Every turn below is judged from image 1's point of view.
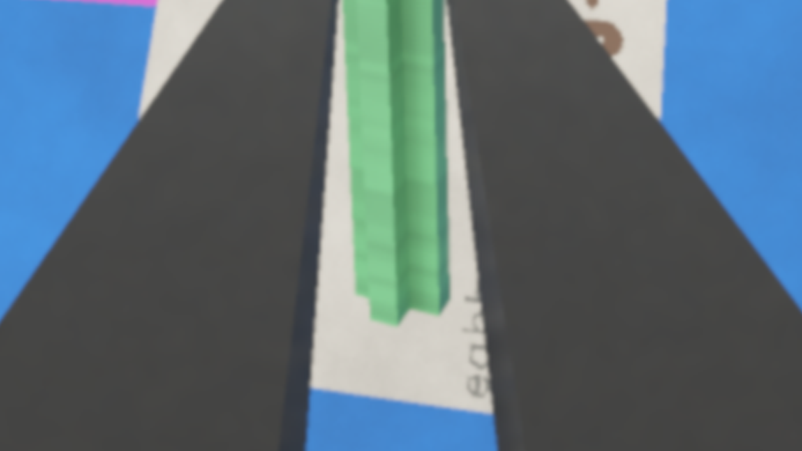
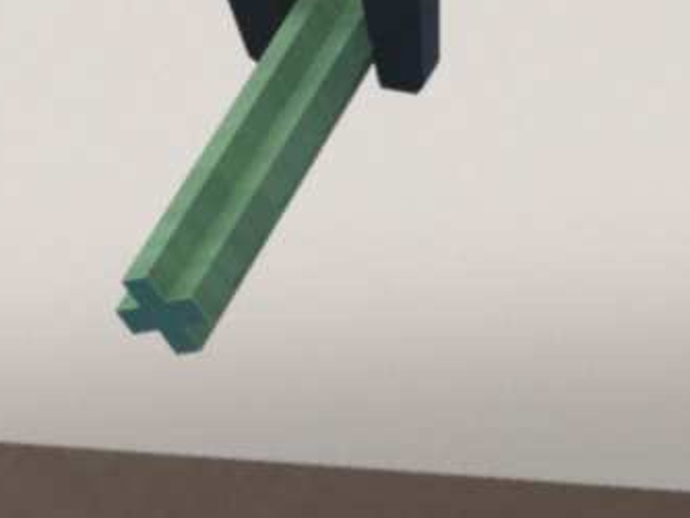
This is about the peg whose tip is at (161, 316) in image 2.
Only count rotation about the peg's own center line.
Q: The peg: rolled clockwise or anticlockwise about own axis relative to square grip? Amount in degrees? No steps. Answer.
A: Clockwise, 25°
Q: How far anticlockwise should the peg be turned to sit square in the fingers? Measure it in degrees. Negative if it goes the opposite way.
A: 25
